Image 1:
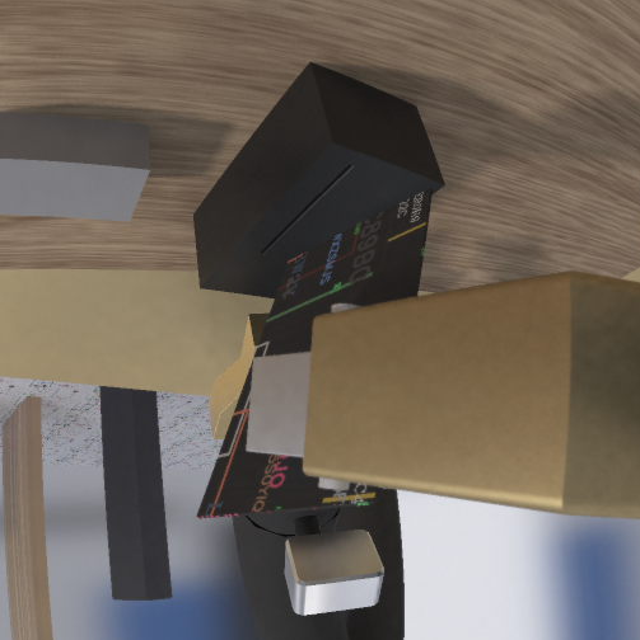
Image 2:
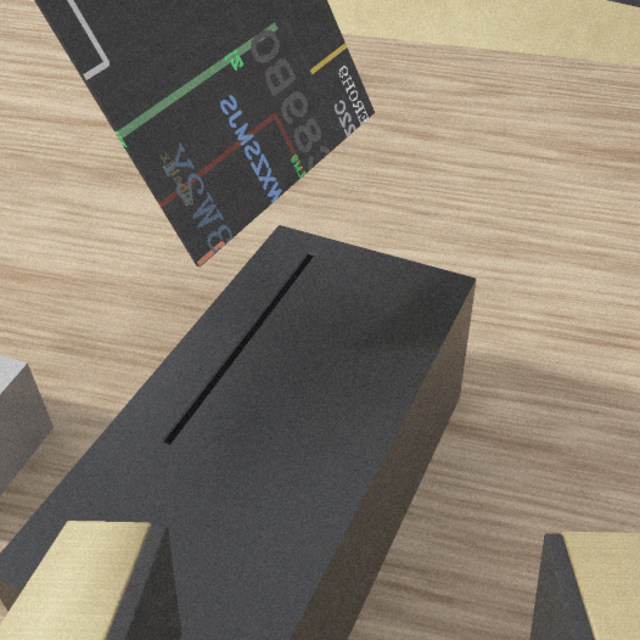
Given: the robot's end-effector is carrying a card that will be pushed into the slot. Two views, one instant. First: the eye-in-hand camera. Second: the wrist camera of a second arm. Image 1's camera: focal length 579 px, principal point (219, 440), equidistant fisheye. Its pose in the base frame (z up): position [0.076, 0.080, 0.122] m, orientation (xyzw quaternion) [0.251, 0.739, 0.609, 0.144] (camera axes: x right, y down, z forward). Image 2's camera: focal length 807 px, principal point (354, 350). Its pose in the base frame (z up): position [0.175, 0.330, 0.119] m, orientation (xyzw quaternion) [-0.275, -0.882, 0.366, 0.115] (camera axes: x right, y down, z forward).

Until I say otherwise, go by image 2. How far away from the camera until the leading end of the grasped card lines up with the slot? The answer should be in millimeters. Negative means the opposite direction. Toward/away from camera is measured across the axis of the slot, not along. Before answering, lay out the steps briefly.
Image 2: tip at (294, 183), slot at (247, 336)
Image 1: tip at (354, 227), slot at (302, 213)
Let g be the gap along the axis, d the offset away from image 2's camera, and s the offset to the right in image 2
s ≈ 11.3 mm
In image 2 it looks 27.4 mm out along the axis: 0.73 g + 0.69 d - 0.04 s = 27.4
In image 1 it looks 6.2 mm out along the axis: 0.83 g - 0.55 d + 0.07 s = 6.2
Solving: g = 19.6 mm, d = 19.7 mm
So: -19.7
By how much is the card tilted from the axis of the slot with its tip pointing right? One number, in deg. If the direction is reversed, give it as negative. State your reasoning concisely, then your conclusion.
Tip at (294, 183)
30 mm back along its center line: (216, 28)
If it were straight, that would be at (284, 23)
The difference has a component of 68.7 px left
At about 6.1 px/mm, that's 68.7 / 6.1 = 11.3 mm
Its tail end leans asin(11.3 / 30) = 22° that way, so its tip points right
So: 22
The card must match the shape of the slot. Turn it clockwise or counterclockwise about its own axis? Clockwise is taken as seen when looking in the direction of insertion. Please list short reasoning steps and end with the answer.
Across its tip, its midline runs from (204, 262) to (370, 116)
Matched to the slot, that would run from (224, 260) to (350, 121)
So it's rolled about 12° clockwise
So: Counterclockwise
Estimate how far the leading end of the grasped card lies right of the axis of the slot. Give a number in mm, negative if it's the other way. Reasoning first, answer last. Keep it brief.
Tip at (294, 183), slot at (247, 336)
Gap along the axis ≈ 19.6 mm
Pushed straight in, it lands at (299, 265)
Its miss has a component of 58.1 px right
Scale that way ≈ 5.15 px/mm
Offset = 58.1 / 5.15 = 11.3 mm
So: 11.3
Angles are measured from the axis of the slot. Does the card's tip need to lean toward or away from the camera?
It needs to lean away from the camera.
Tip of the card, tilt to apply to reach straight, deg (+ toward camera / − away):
-15°
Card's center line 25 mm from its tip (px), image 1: (336, 291)
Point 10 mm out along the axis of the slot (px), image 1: (306, 239)
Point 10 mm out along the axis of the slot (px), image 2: (242, 296)
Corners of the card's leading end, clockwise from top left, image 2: (202, 262), (368, 117), (371, 116), (205, 262)
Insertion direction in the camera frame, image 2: [0.00, 0.71, 0.71]
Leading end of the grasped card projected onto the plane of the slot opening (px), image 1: (340, 173)
